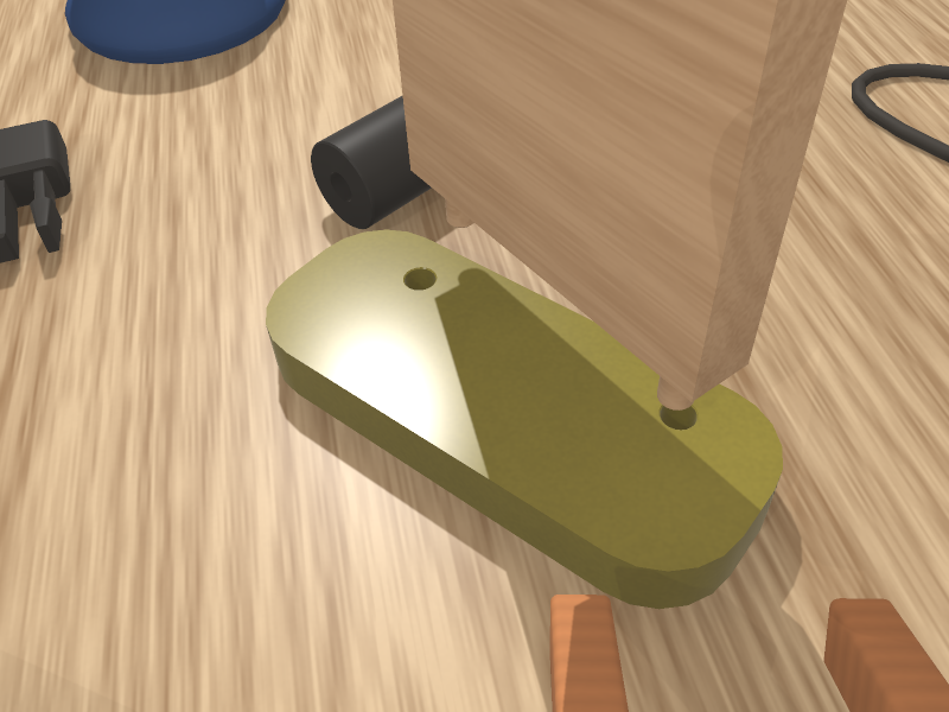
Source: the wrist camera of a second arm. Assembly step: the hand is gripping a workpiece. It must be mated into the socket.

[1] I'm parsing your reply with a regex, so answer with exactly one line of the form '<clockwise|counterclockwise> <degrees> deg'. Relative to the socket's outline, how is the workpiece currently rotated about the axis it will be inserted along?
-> clockwise 15.1 deg
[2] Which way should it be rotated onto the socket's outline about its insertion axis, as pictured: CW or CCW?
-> CCW
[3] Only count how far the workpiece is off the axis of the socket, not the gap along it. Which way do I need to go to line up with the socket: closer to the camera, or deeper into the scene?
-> Closer to the camera.
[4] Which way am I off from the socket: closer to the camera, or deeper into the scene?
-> Deeper into the scene.
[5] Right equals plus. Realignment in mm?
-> -2.4 mm
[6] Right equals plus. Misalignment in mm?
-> 2.4 mm
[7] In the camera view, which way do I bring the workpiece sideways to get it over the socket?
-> To the left
